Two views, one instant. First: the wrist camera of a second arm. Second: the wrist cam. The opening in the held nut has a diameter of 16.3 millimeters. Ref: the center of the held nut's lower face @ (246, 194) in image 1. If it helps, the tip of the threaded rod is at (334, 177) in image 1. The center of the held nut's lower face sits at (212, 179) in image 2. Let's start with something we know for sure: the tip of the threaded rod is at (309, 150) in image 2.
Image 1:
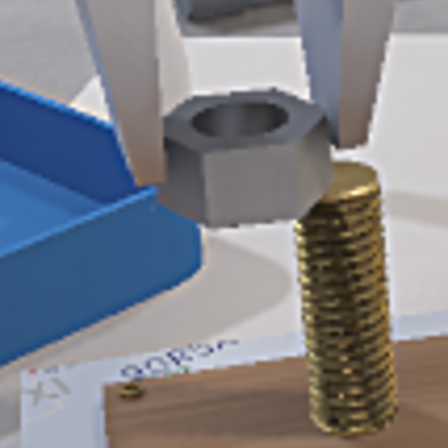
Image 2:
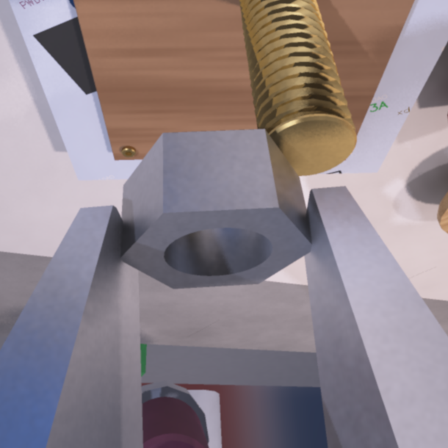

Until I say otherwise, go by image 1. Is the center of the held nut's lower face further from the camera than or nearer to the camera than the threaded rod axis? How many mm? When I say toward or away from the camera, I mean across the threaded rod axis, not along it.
Nearer, 7.0 mm
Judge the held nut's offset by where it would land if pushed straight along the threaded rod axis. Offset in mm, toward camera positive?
7.0 mm
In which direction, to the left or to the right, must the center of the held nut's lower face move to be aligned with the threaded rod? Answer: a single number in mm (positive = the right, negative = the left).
15.0
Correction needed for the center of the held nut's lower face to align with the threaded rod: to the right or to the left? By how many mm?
Right, 15.0 mm
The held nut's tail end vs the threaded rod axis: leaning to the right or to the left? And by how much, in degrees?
Right, 1.3 deg
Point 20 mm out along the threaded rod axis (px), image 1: (324, 68)
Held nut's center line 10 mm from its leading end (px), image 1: (241, 139)
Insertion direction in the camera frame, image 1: [0.07, 0.91, 0.42]
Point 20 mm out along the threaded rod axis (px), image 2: (334, 265)
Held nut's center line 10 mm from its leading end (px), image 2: (216, 232)
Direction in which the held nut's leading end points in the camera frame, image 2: [-0.07, -0.80, 0.59]
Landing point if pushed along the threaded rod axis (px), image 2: (211, 172)
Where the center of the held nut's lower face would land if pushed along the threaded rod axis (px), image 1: (247, 202)
